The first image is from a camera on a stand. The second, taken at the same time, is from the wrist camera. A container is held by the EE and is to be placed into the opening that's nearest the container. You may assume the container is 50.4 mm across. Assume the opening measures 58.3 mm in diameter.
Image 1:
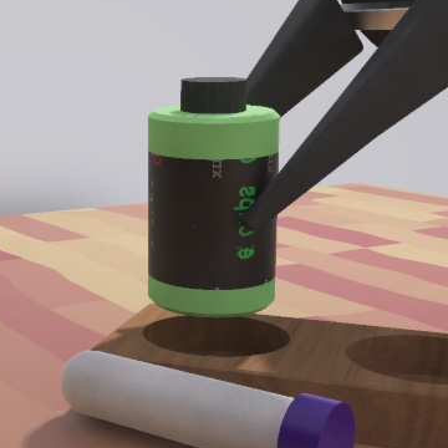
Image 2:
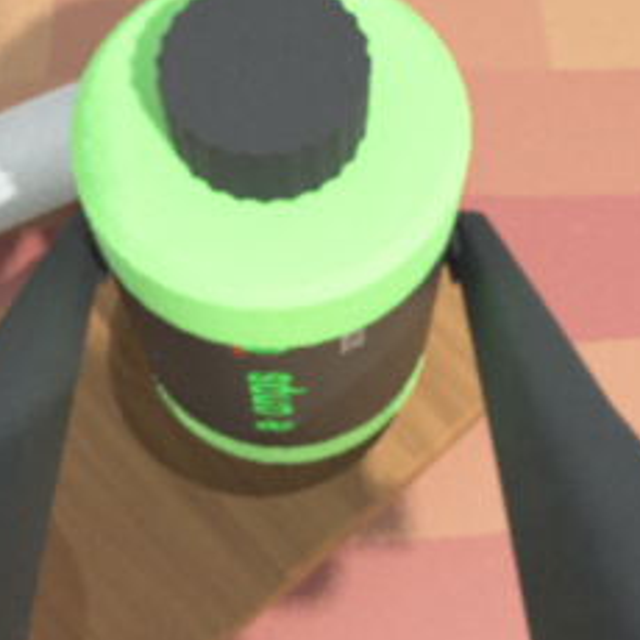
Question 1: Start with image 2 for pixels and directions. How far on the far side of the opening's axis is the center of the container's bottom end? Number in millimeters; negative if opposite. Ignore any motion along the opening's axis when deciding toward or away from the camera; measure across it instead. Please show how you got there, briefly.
Image 2: lower end at [285, 329], opening at [258, 347]
Image 1: lower end at [210, 299], opening at [215, 334]
Let g be the gap along the axis, d the offset away from image 2's camera, and s the offset to the right in image 2
s ≈ 5.1 mm
In image 2 it looks 3.0 mm out along the axis: 0.31 g + 0.95 d - 0.03 s = 3.0
In image 1 it looks 13.8 mm out along the axis: 0.96 g - 0.17 d + 0.23 s = 13.8
Solving: g = 13.0 mm, d = -0.9 mm
=> -0.9
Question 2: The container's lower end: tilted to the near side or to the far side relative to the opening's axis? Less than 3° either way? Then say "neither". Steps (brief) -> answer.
If it were straight, the container would be seen about 19° from end-on
It's seen about 20° from end-on
Its back end leans 20 - 19 = 1° to the far side, so its lower end points to the near side
=> neither
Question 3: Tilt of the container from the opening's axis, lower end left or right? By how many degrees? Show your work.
Lower end at [285, 329]
50 mm back along its center line: [275, 207]
If it were straight, that would be at [287, 216]
The difference has a component of 12.0 px left
At about 7.02 px/mm, that's 12.0 / 7.02 = 1.7 mm
Its back end leans asin(1.7 / 50) = 2° that way, so its lower end points right
=> Right, 2°
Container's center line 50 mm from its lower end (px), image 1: [212, 177]
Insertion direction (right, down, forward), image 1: [0.01, 0.99, 0.15]
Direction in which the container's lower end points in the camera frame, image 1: [0.02, 0.98, 0.19]
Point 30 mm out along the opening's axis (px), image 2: [255, 292]
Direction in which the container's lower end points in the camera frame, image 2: [0.03, 0.45, 0.89]
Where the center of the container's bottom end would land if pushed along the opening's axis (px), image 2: [285, 351]
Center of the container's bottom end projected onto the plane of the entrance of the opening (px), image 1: [210, 330]
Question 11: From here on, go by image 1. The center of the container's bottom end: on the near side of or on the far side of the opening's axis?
Far side
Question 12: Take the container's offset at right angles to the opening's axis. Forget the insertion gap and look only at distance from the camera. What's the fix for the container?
Move it toward the camera.
